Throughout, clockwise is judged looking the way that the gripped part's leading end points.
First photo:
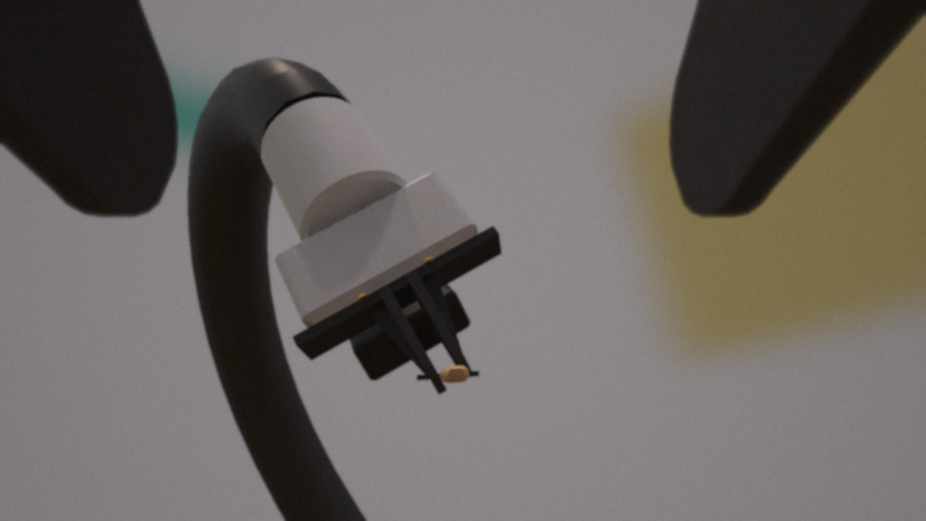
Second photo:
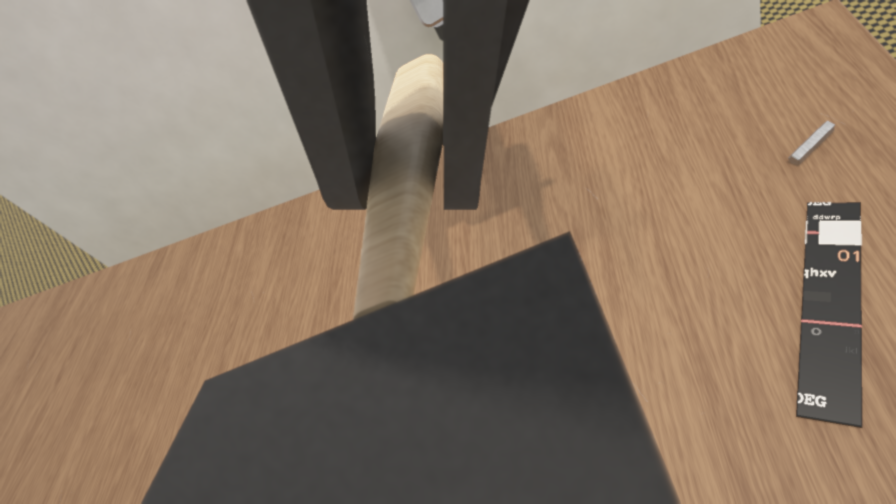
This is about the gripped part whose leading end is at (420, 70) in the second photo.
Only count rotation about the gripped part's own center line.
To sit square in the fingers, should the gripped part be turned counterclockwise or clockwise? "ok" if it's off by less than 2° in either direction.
Clockwise
